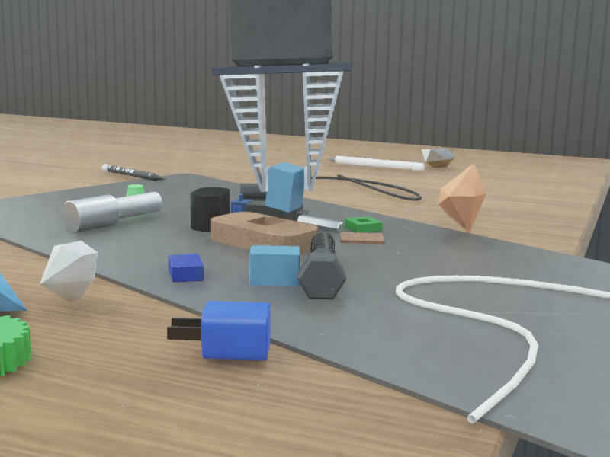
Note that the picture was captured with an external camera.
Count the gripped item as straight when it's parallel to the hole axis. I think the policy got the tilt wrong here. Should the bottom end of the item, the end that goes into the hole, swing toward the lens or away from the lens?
toward
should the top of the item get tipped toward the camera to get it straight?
no
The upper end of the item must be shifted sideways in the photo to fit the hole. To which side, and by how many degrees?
Left, 6°
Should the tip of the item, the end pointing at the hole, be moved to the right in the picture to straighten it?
Yes
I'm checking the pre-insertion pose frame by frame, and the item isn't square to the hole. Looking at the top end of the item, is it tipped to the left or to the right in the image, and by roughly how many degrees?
To the right, about 6°
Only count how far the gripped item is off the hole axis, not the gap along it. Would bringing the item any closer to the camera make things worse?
No
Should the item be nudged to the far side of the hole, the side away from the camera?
No
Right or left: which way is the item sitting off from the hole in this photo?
right
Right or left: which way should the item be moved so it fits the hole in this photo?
left
